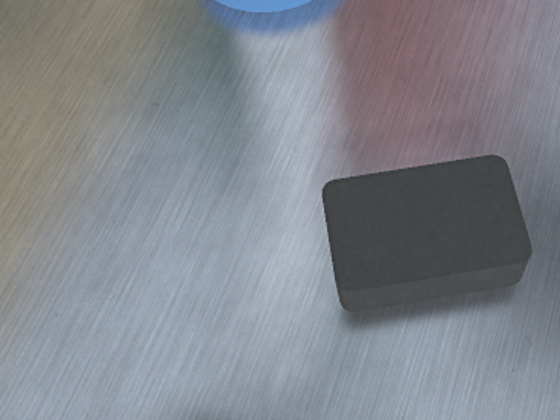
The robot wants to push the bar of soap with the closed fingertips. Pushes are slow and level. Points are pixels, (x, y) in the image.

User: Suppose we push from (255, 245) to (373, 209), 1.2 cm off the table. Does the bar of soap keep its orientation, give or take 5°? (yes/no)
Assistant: no
